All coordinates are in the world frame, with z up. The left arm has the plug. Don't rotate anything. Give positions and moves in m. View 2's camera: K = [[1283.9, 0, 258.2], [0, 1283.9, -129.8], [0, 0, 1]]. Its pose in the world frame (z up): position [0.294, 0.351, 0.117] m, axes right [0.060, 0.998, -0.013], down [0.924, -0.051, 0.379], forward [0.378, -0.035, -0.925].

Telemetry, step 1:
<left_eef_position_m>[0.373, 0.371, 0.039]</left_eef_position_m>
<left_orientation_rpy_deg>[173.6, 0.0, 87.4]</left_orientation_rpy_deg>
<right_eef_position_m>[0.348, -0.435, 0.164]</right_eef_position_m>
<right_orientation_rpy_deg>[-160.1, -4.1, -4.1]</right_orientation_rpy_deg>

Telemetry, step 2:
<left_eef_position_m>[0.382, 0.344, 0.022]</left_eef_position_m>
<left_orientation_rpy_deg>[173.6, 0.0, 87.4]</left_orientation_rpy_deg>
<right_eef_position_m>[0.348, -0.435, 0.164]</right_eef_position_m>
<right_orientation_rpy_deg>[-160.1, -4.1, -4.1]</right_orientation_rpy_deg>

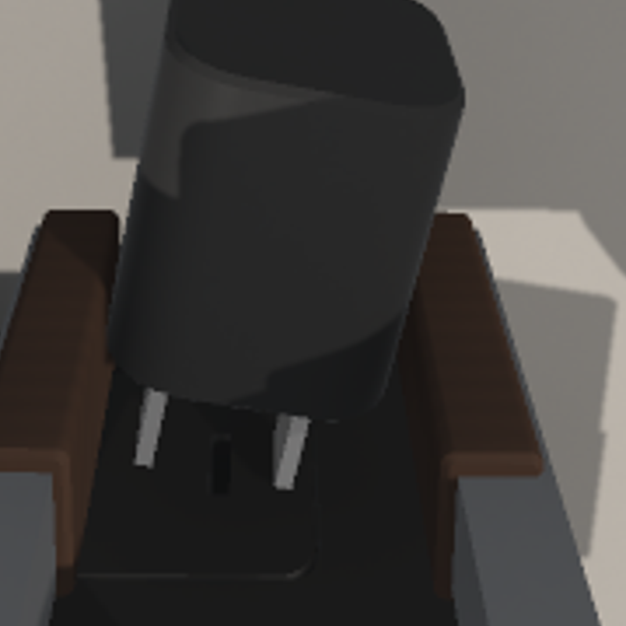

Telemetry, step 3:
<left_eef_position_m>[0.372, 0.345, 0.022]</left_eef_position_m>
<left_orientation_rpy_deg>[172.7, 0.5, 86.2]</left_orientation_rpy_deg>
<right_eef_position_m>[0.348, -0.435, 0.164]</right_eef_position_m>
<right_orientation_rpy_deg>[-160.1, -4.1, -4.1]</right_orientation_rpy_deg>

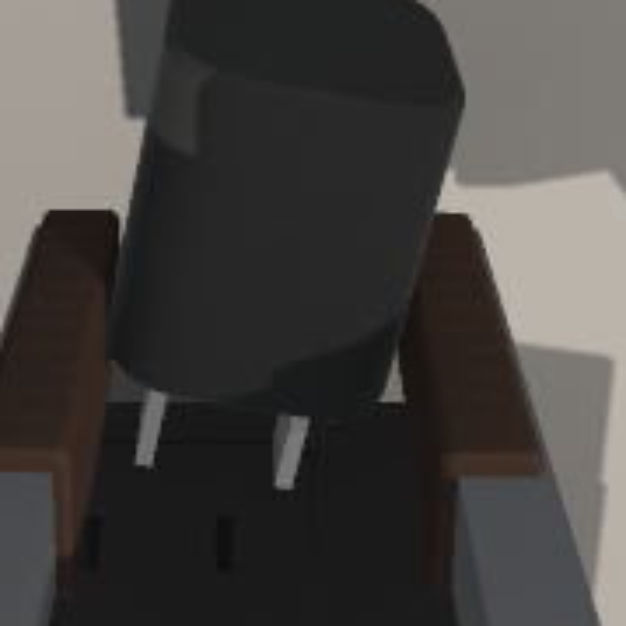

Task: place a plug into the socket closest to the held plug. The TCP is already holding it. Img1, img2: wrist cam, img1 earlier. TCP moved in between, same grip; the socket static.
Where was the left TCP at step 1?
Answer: [0.373, 0.371, 0.039]
